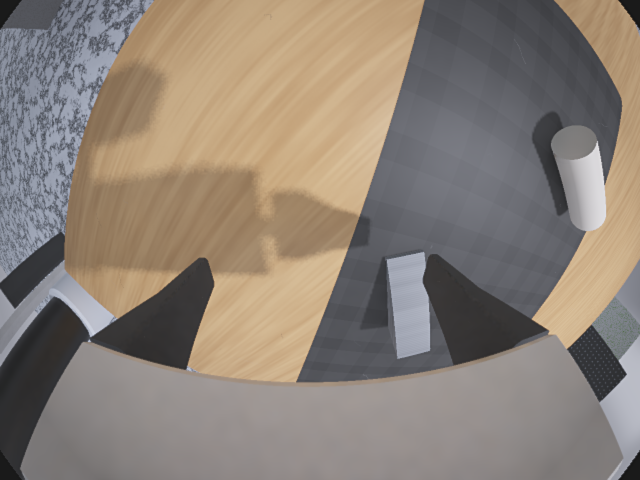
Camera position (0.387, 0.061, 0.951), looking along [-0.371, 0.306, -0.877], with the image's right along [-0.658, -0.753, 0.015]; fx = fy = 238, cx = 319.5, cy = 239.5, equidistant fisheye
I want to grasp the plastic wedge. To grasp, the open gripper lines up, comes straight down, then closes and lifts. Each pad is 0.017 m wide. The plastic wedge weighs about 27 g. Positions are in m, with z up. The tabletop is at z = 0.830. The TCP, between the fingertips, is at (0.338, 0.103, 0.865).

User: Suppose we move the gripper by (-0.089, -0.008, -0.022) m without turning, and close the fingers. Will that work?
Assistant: Yes

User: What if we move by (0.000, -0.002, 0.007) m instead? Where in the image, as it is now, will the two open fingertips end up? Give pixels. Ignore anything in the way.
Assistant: (208, 277) and (433, 273)
